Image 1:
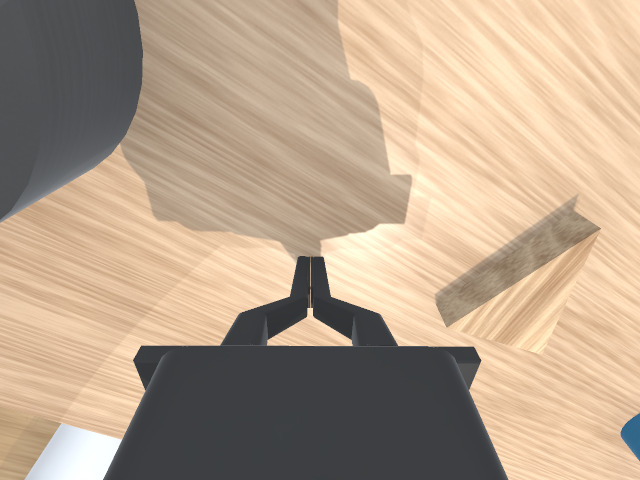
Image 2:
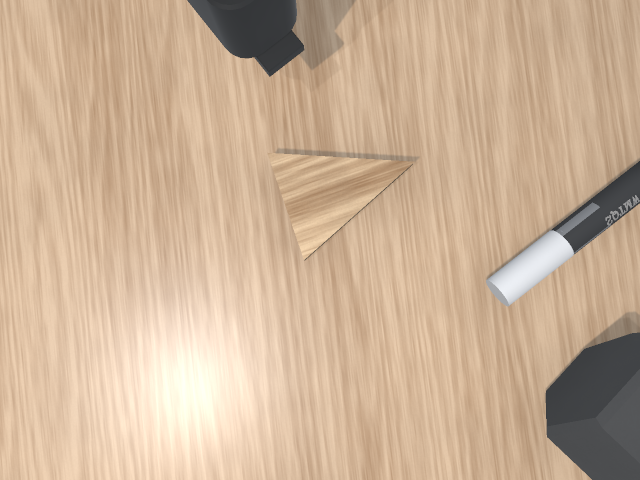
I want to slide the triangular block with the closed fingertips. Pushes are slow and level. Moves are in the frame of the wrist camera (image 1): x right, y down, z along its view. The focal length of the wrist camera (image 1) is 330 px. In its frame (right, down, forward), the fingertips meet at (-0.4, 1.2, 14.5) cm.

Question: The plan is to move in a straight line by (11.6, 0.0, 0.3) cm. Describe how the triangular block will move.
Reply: It slides, and turns clockwise by about 40° (seen from above).

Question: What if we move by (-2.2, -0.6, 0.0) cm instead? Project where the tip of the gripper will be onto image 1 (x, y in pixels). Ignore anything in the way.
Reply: (260, 253)
